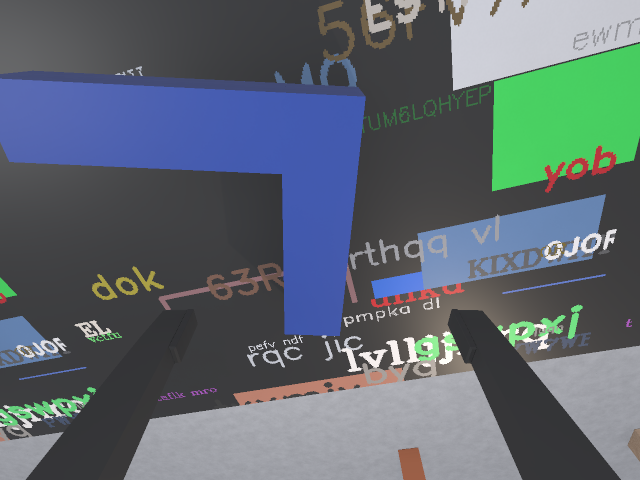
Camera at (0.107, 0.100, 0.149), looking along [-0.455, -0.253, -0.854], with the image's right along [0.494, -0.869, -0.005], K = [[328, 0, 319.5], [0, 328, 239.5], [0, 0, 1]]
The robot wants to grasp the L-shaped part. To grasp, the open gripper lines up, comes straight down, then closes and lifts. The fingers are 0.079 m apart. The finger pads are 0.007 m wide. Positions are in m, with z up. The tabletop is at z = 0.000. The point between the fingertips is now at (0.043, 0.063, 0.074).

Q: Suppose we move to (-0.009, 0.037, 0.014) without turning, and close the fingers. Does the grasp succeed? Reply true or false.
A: true

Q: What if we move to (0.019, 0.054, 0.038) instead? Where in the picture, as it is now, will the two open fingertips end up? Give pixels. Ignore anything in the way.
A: (226, 299) and (403, 299)

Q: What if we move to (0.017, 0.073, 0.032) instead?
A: (188, 277) and (363, 277)

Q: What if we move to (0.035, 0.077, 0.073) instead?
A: (148, 313) and (397, 313)

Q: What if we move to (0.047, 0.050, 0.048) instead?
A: (255, 273) and (460, 273)

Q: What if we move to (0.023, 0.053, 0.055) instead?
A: (222, 322) and (421, 322)

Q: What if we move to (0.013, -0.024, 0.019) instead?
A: (360, 335) and (501, 335)

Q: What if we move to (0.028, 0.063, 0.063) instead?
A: (193, 319) and (411, 319)
